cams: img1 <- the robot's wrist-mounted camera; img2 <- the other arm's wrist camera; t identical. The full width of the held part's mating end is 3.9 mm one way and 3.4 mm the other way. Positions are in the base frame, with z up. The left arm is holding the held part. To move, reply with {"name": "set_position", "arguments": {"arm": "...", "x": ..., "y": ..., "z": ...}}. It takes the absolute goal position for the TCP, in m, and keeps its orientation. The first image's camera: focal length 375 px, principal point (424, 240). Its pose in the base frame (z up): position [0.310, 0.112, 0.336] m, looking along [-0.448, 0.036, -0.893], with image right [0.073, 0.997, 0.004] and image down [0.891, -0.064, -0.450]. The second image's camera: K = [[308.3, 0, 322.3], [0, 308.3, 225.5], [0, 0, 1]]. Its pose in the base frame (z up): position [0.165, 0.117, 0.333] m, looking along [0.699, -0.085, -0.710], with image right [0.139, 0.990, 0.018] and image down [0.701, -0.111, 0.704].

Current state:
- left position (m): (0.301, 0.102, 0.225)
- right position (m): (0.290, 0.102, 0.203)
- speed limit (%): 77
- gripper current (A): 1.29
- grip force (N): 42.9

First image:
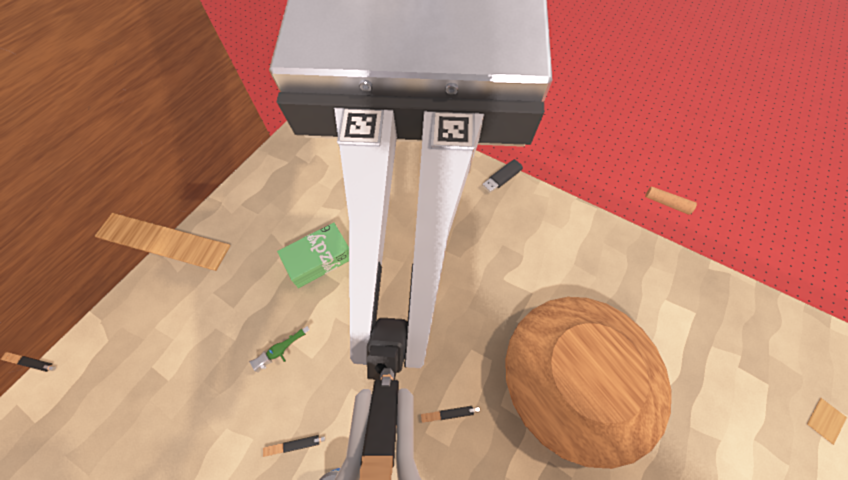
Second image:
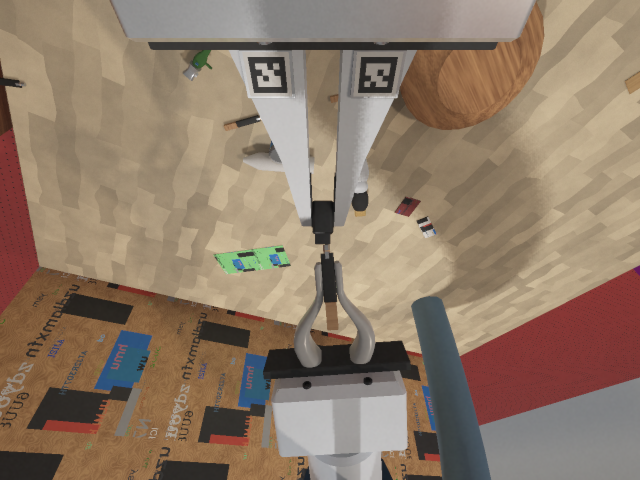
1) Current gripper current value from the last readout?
1.29 A
